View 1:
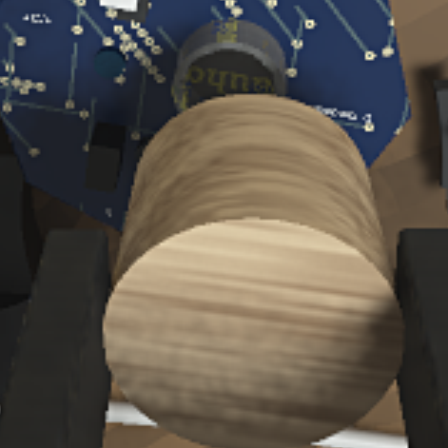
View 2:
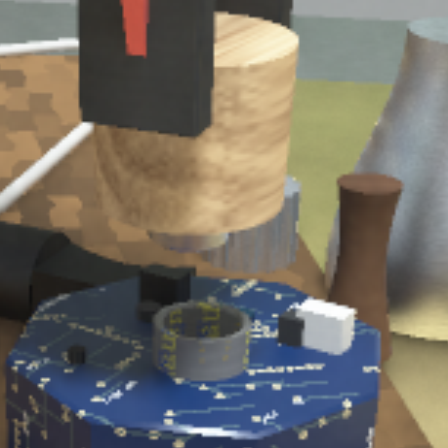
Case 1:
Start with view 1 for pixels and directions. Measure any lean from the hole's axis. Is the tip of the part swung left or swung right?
It's swung left.

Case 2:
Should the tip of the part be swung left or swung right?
It should be swung right.

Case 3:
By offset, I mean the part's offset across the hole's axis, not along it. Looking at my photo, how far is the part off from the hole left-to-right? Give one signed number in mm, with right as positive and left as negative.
+5 mm

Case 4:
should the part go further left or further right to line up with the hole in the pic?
further left

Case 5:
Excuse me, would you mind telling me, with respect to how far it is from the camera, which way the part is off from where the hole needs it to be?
Too far from the camera

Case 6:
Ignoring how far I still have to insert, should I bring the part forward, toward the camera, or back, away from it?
I should bring it forward.

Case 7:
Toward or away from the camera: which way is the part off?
Away from the camera
